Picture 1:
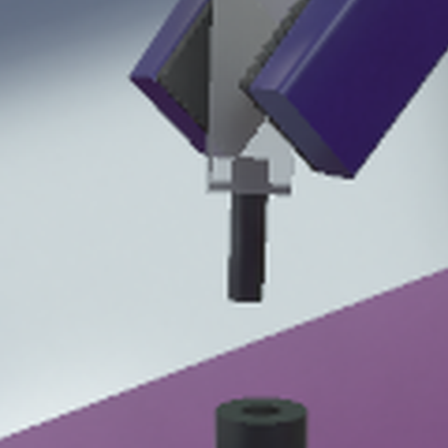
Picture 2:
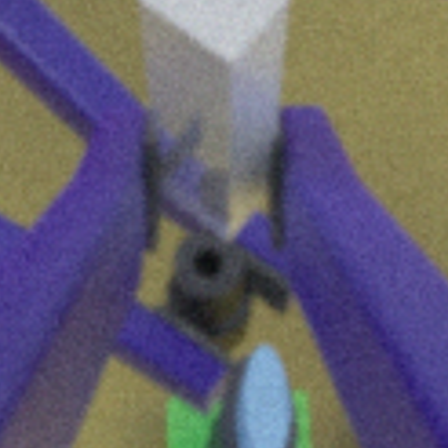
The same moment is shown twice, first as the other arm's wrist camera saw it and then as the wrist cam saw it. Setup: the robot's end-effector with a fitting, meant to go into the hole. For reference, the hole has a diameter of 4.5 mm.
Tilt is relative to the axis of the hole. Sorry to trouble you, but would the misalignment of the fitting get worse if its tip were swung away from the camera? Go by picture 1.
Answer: No

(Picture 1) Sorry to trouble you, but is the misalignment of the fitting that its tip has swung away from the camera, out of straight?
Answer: No

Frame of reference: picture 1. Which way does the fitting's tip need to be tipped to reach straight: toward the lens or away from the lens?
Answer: Away from the lens, by 2°.

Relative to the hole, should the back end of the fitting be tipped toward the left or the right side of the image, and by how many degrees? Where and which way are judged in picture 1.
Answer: Toward the left side, 3 degrees

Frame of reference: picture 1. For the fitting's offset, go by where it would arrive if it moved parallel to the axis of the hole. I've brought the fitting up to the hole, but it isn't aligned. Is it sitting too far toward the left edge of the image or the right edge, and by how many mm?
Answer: The left edge, 1.8 mm

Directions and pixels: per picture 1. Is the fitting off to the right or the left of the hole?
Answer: It's off to the left.
